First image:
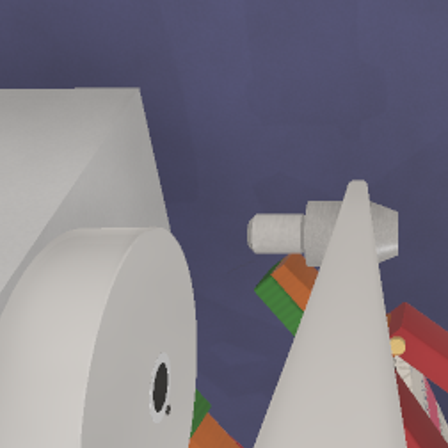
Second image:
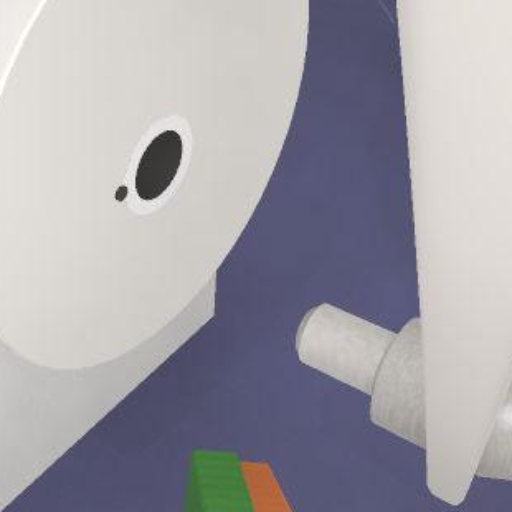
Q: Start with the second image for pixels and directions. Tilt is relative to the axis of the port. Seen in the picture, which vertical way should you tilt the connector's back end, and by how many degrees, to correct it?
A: Down, 3°
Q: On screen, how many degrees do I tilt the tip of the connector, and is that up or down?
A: 3°, up
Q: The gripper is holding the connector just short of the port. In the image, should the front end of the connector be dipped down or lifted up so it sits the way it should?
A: up
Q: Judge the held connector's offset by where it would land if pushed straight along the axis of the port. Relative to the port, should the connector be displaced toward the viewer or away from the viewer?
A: Toward the viewer
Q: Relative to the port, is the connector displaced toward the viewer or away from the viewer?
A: Away from the viewer
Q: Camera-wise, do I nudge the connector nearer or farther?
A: nearer
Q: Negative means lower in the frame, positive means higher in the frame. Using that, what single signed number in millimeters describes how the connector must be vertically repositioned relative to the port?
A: +10.9 mm
